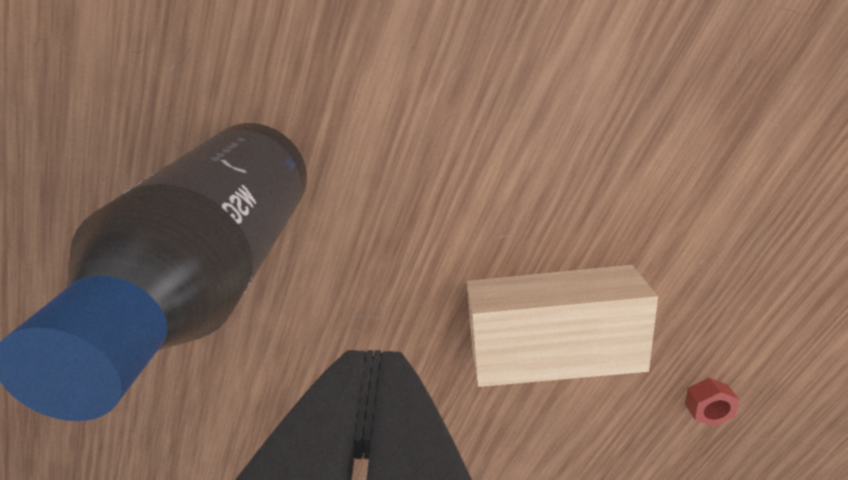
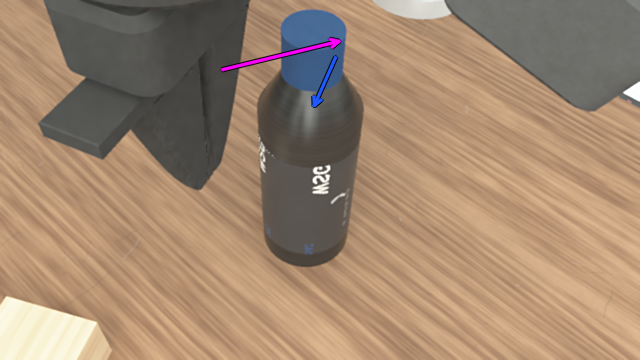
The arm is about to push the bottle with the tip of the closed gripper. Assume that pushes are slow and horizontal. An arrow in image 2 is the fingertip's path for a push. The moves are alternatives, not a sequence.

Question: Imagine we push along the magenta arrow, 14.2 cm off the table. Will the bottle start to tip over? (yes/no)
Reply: yes

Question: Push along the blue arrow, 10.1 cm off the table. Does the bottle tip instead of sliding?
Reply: Yes

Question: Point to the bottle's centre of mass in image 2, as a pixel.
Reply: (308, 163)
